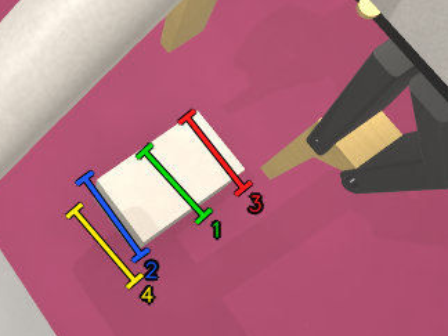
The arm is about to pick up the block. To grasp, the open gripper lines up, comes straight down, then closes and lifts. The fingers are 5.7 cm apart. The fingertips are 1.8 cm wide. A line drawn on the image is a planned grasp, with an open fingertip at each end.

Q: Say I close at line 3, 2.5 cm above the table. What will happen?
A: It's held firmly, and lifts cleanly.
